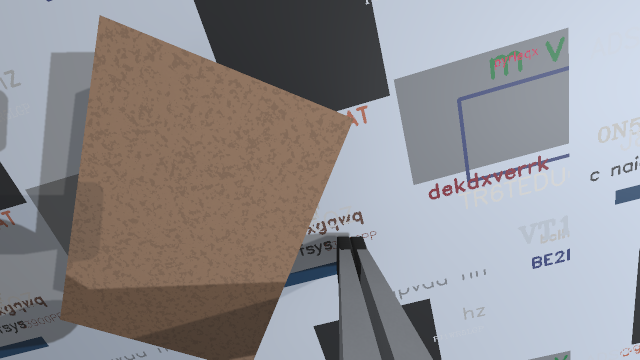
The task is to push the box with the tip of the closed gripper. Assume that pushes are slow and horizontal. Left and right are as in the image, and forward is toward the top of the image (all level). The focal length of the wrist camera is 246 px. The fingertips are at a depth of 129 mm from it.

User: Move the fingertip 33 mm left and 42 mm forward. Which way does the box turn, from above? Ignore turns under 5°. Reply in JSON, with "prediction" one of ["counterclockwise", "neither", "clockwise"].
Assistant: {"prediction": "counterclockwise"}

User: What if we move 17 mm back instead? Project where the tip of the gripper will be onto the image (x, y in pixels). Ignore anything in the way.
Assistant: (348, 280)
